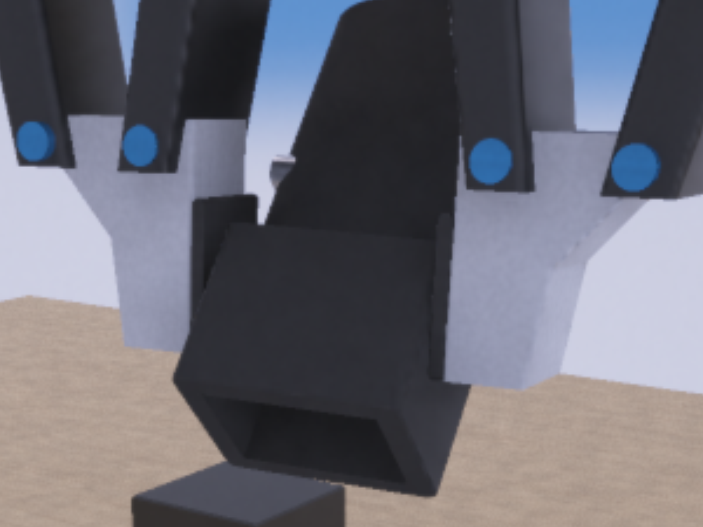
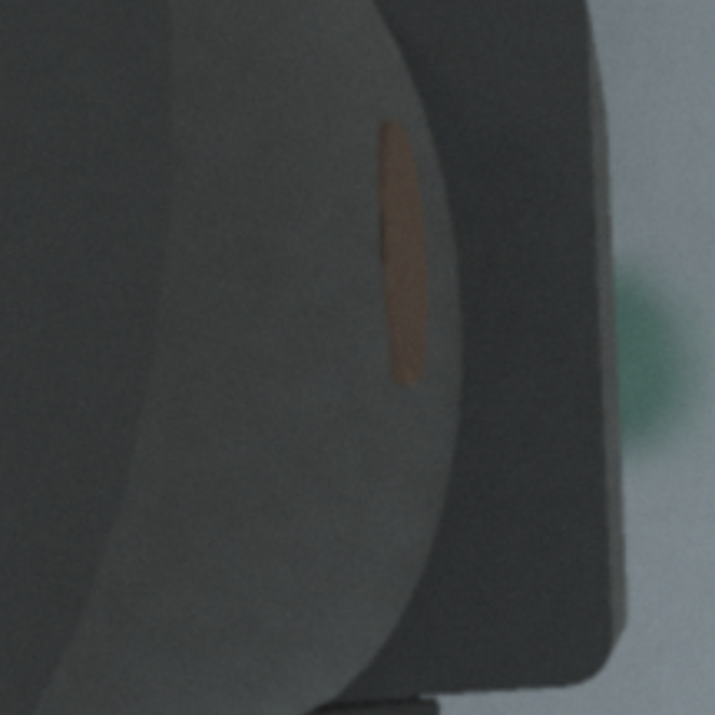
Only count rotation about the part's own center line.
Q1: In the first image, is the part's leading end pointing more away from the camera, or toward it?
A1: Toward
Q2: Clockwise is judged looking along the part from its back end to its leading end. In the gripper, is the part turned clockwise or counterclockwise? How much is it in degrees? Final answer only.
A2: Counterclockwise, 2°
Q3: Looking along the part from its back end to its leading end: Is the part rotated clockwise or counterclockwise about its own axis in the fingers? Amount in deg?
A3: Counterclockwise, 2°
